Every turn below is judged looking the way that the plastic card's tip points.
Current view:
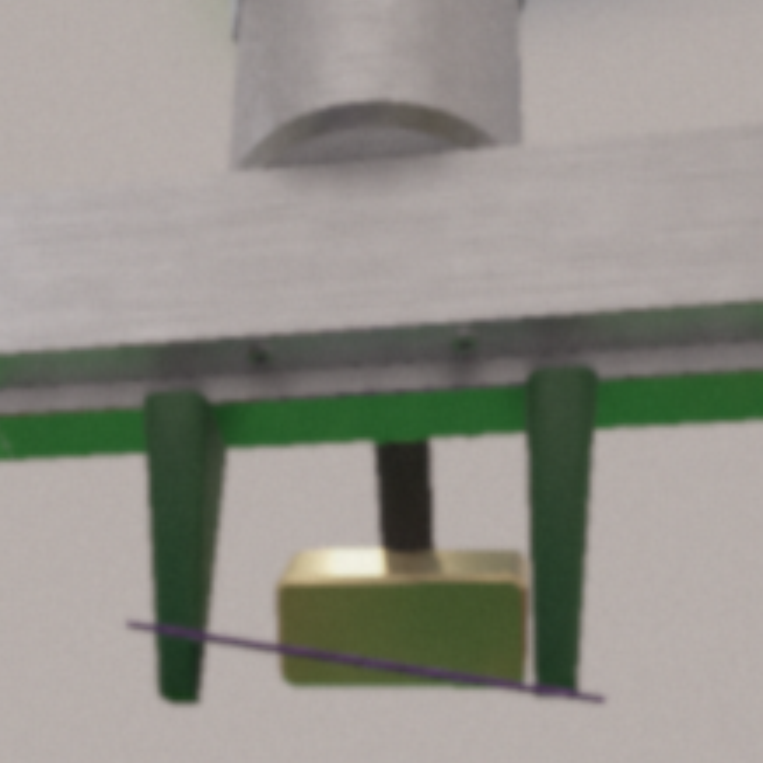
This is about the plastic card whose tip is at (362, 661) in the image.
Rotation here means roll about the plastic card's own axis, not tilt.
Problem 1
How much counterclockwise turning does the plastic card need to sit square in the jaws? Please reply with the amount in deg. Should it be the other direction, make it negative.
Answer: -10
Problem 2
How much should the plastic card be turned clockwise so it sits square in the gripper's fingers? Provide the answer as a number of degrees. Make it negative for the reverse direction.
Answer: 10
